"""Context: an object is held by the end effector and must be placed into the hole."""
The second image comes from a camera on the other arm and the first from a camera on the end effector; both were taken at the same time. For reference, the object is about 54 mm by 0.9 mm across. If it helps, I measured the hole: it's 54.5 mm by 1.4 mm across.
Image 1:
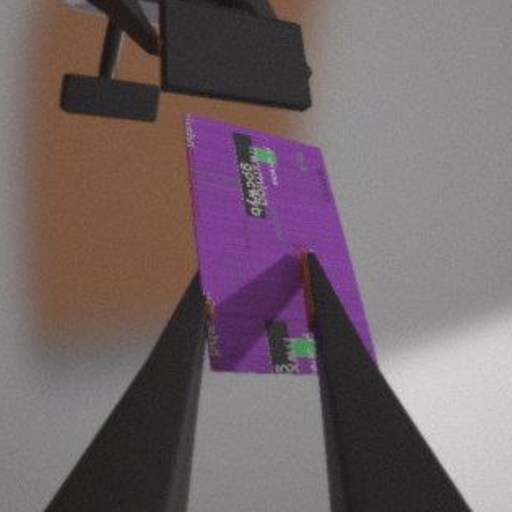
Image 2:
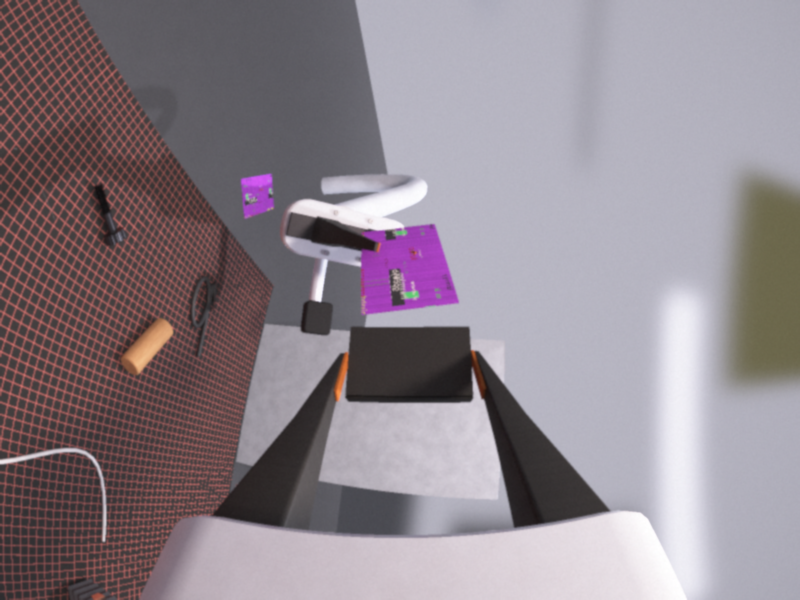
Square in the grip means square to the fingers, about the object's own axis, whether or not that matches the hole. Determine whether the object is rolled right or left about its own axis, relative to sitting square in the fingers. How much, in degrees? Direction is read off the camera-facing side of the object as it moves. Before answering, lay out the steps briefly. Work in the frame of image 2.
Across its tip, its midline runs from (363, 314) to (456, 303)
Square in the fingers, that would run from (366, 296) to (450, 320)
So it's rolled about 30° left
Answer: left, 30 degrees
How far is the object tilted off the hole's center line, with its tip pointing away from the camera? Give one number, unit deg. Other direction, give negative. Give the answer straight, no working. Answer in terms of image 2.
-20
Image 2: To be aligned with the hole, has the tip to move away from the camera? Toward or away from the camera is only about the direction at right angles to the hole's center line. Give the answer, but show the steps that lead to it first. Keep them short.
Image 2: tip at (410, 308), hole at (410, 329)
Image 1: tip at (255, 131), hole at (240, 99)
Let g be the gap along the axis, d the offset away from image 2's camera, and s the offset to the right in image 2
s ≈ 0.2 mm
In image 2 it looks 11.0 mm out along the axis: 0.91 g - 0.41 d = 11.0
In image 1 it looks 4.0 mm across the axis (right is positive): 0.49 d + 0.87 s = 4.0
Solving: g = 15.6 mm, d = 7.8 mm
Answer: no
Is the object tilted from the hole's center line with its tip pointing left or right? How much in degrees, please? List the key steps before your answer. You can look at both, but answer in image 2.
Tip at (410, 308)
50 mm back along its center line: (402, 256)
If it were straight, that would be at (411, 236)
The difference has a component of 8.7 px left
At about 1.58 px/mm, that's 8.7 / 1.58 = 5.5 mm
Its tail end leans asin(5.5 / 50) = 6° that way, so its tip points right
Answer: right, 6 degrees
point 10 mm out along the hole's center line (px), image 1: (243, 124)
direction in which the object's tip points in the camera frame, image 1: [-0.14, -0.76, 0.64]
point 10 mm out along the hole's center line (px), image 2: (410, 311)
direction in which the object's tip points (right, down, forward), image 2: [0.08, 0.67, -0.74]
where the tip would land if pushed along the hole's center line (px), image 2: (410, 335)
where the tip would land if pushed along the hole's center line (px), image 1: (251, 90)
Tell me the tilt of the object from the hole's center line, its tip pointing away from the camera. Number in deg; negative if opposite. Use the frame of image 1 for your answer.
20
